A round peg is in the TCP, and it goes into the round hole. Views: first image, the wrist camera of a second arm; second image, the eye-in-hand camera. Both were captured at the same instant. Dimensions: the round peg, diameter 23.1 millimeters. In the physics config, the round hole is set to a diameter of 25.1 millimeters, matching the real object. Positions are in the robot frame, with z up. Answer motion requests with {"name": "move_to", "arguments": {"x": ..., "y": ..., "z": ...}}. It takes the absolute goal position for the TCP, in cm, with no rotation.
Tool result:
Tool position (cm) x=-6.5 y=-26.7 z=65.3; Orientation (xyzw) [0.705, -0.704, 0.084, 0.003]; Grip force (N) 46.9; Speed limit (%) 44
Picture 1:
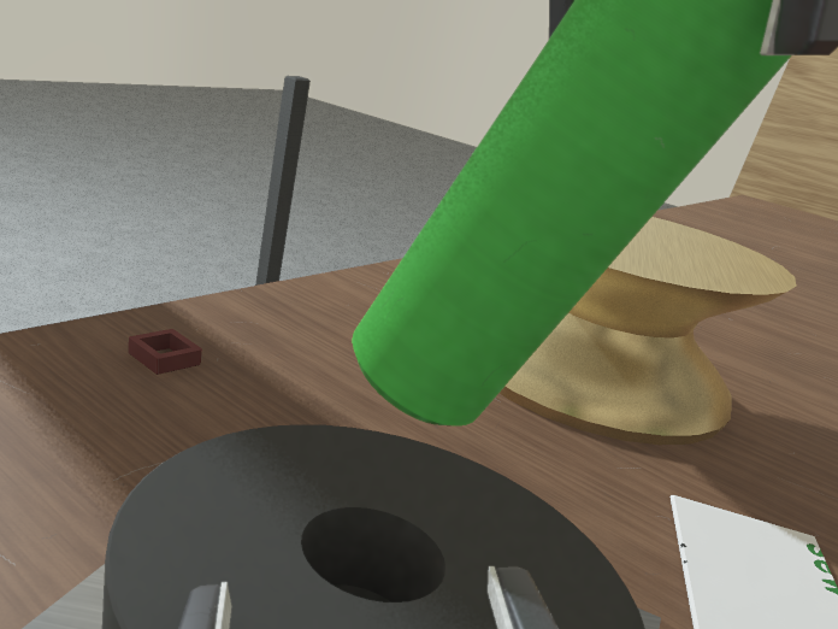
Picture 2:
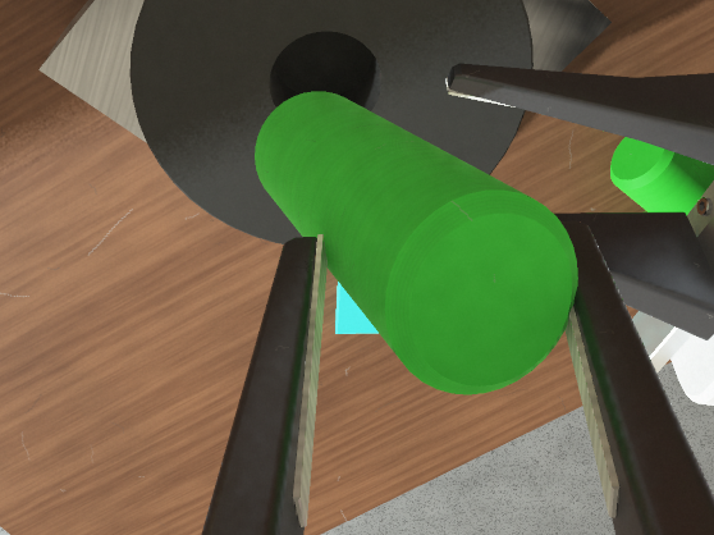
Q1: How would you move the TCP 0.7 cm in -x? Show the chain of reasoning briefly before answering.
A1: Now at x=-6.5 y=-26.7 z=65.3
Move by x=-0.7 y=0.0 z=0.0
x: -6.5 - 0.7 = -7.2
y: -26.7 + 0.0 = -26.7
z: 65.3 + 0.0 = 65.3
=> {"name": "move_to", "arguments": {"x": -7.2, "y": -26.7, "z": 65.3}}
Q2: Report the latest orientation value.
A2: [0.705, -0.704, 0.084, 0.003]
